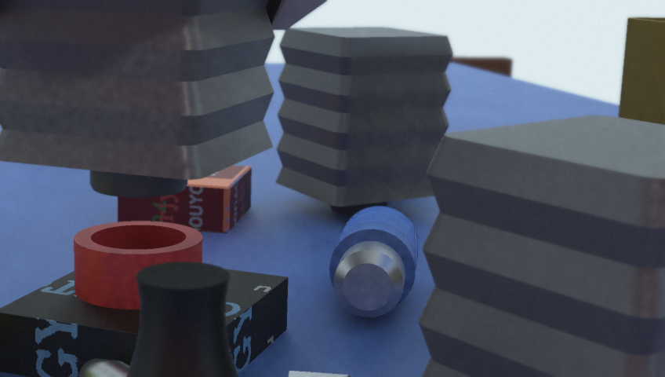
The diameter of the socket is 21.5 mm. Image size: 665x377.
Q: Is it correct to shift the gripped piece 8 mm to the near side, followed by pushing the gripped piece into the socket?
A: Not yet. That move goes the wrong way. Shift the gripped piece 8 mm to the far side. Then slide it straight in.
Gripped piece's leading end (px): [139, 187]
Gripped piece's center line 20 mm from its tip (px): [138, 96]
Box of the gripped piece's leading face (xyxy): [92, 177, 185, 197]
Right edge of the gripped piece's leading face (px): [185, 187]
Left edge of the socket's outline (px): [90, 237]
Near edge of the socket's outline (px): [138, 249]
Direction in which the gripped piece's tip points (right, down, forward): [-0.03, 0.98, 0.21]
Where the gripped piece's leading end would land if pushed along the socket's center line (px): [139, 246]
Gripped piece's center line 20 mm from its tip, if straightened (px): [139, 96]
